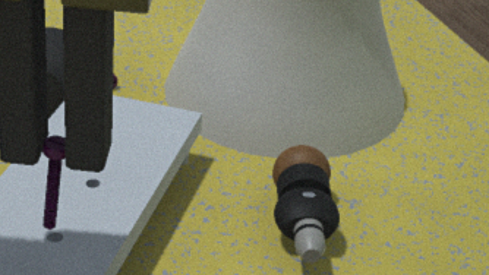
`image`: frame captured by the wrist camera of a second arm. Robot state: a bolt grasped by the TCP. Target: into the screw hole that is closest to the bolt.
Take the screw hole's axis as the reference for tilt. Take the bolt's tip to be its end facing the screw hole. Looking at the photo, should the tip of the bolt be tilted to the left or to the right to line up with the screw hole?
To the right.
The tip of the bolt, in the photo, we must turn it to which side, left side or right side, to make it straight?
right
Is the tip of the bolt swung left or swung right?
It's swung left.
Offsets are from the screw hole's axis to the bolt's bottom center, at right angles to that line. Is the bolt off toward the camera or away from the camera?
toward the camera
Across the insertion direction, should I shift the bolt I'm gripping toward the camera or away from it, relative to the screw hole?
I should shift it away from the camera.
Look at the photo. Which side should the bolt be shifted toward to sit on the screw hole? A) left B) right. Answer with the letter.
B
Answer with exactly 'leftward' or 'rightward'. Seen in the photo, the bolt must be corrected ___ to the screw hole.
rightward
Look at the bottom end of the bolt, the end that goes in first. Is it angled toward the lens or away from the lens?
away
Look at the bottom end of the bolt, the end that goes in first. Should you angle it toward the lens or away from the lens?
toward
